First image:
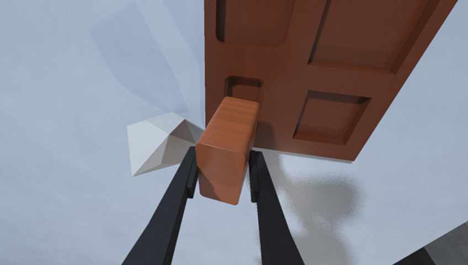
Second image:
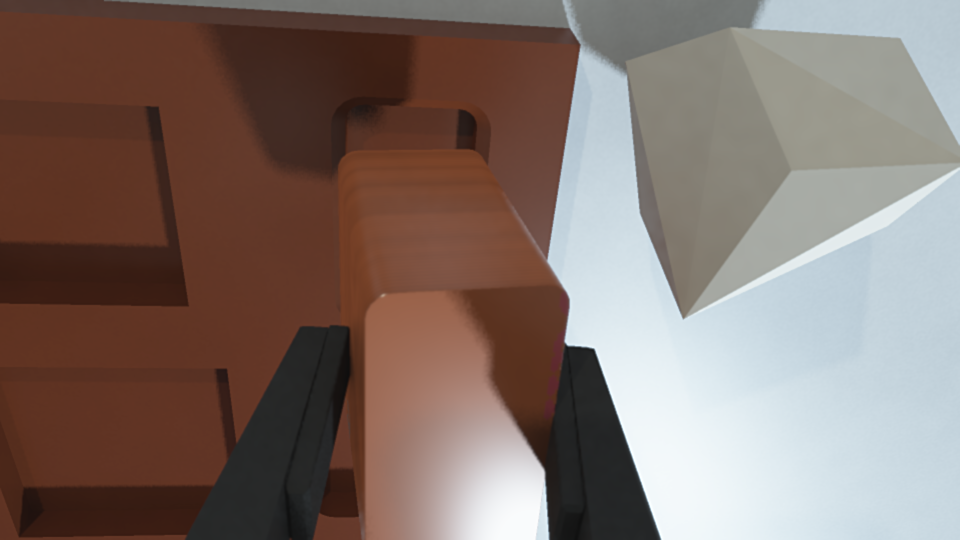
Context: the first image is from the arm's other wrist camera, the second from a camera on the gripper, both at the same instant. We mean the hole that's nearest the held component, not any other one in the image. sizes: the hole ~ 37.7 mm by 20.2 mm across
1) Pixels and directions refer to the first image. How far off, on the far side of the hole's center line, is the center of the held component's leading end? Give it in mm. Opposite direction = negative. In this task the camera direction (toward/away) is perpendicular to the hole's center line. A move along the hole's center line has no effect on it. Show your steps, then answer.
The first image: leading end at [238, 127], hole at [241, 108]
The second image: leading end at [409, 273], hole at [408, 221]
Let g be the gap along the axis, d the offset away from the first image's camera, and s the offset to the right in the first image
s ≈ 0.1 mm
In the first image it looks 10.7 mm out along the axis: 0.49 g + 0.87 d = 10.7
In the second image it looks 7.4 mm out along the axis: 0.5 g - 0.86 d - 0.08 s = 7.4
Solving: g = 18.3 mm, d = 2.0 mm
Answer: 2.0
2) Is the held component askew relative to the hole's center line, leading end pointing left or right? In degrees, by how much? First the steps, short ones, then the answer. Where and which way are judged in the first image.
Leading end at [238, 127]
30 mm back along its center line: [223, 167]
If it were straight, that would be at [232, 166]
The difference has a component of 8.8 px left
At about 2.26 px/mm, that's 8.8 / 2.26 = 3.9 mm
Its back end leans asin(3.9 / 30) = 7° that way, so its leading end points right
Answer: Right, 7°
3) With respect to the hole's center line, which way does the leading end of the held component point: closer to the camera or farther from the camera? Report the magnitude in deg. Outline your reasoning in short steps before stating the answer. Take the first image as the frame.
If it were straight, the held component would be seen about 35° from end-on
It's seen about 40° from end-on
Its back end leans 40 - 35 = 5° farther from the camera, so its leading end points closer to the camera
Answer: Closer, 5°
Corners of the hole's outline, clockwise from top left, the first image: [228, 78], [262, 82], [253, 134], [224, 130]
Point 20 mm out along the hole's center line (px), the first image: [238, 126]
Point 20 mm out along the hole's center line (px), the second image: [409, 292]
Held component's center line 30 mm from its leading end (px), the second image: [449, 408]
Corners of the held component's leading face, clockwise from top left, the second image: [337, 150], [486, 148], [468, 374], [341, 384]
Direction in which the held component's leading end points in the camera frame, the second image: [-0.22, -0.48, 0.85]
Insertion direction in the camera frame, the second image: [-0.08, -0.55, 0.83]
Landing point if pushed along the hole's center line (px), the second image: [408, 210]
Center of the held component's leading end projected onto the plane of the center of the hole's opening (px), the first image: [241, 111]
